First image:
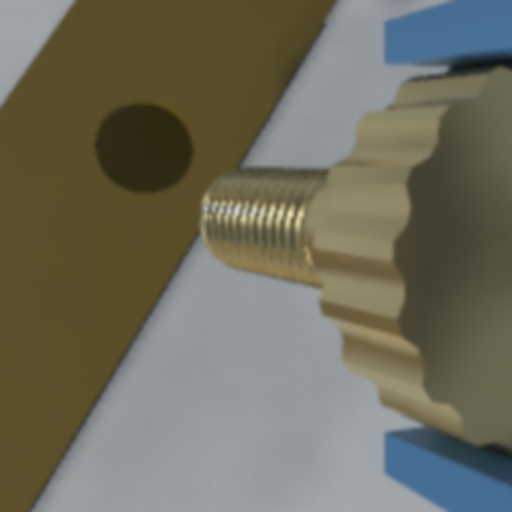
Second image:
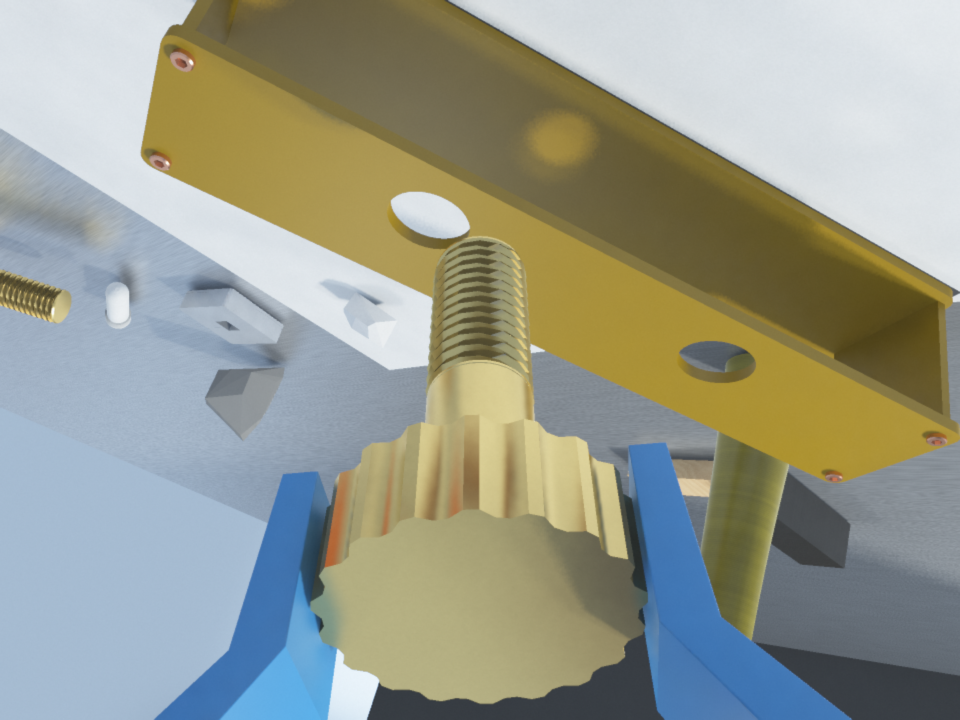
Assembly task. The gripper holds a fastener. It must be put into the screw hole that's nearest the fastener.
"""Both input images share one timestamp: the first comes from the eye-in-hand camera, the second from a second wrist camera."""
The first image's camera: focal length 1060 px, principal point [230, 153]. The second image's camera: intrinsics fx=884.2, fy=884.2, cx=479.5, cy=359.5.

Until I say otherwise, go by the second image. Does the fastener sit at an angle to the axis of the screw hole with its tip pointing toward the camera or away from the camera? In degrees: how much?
away, 21 degrees

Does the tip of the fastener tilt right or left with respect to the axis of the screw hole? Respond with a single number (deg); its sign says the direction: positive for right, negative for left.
-8

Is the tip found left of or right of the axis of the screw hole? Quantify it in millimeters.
right, 15.0 mm

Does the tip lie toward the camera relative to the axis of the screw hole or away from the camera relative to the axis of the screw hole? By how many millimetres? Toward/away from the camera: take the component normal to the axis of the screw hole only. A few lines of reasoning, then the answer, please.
The second image: tip at [479, 272], screw hole at [428, 221]
The first image: tip at [244, 218], screw hole at [145, 145]
Let g be the gap along the axis, d the offset away from the second image's camera, and s the offset to the right in the second image
s ≈ 15.0 mm
In the second image it looks 6.6 mm out along the axis: 0.79 g + 0.61 d - 0.03 s = 6.6
In the first image it looks 21.4 mm across the axis (right is positive): -1.0 d - 0.09 s = 21.4
Solving: g = 26.5 mm, d = -22.8 mm
Answer: toward, 22.8 mm
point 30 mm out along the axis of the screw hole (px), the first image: [155, 102]
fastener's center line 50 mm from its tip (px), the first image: [392, 236]
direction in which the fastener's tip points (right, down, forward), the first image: [-0.42, 0.00, 0.91]
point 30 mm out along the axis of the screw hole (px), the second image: [395, 318]
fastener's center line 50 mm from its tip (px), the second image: [479, 438]
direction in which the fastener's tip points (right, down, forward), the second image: [0.00, -0.65, 0.76]
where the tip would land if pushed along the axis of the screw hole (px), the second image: [505, 182]
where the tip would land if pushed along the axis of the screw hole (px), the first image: [225, 243]

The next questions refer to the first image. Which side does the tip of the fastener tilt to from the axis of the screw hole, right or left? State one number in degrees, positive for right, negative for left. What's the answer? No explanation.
-17
